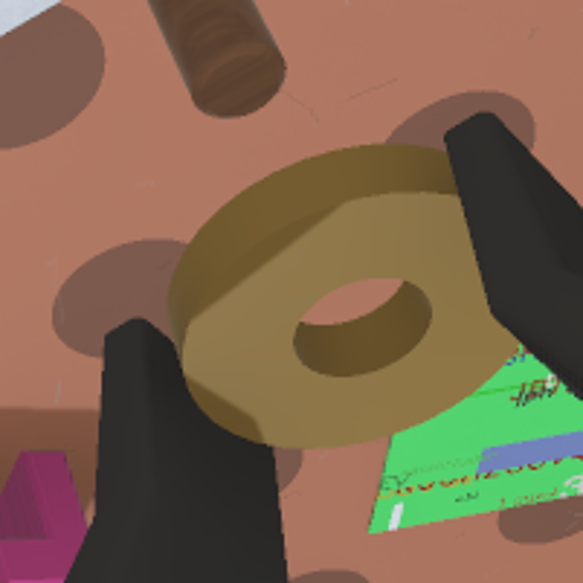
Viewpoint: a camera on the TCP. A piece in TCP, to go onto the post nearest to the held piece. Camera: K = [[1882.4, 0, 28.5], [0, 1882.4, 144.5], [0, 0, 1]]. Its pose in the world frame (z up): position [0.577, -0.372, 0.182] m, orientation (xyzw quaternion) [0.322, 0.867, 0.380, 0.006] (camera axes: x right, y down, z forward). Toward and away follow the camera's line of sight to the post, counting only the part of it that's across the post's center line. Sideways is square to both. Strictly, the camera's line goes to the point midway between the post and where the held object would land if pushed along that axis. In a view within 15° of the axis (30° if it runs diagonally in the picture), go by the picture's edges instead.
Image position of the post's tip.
[241, 86]

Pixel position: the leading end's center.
[341, 276]

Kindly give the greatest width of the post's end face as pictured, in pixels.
82

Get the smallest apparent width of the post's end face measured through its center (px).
57

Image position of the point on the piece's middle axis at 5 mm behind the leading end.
[360, 321]

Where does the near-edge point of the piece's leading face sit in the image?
[286, 163]

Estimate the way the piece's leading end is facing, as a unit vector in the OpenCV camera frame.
[-0.17, -0.66, 0.74]

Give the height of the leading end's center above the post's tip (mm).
22.9

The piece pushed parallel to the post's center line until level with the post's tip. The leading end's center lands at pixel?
[250, 92]

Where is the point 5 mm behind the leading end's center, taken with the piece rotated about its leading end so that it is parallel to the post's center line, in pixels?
[363, 322]

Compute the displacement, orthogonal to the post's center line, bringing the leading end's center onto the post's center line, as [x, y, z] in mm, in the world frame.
[0.2, -1.2, 0.0]

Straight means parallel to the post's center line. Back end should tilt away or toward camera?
away

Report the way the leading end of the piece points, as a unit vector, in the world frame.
[-0.04, 0.05, -1.00]

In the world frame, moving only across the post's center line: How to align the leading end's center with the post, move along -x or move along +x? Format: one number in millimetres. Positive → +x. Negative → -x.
0.2

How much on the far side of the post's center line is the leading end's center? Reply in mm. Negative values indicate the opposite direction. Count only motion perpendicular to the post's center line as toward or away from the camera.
1.1

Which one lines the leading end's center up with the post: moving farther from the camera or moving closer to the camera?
closer

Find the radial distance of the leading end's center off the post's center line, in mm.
1.2
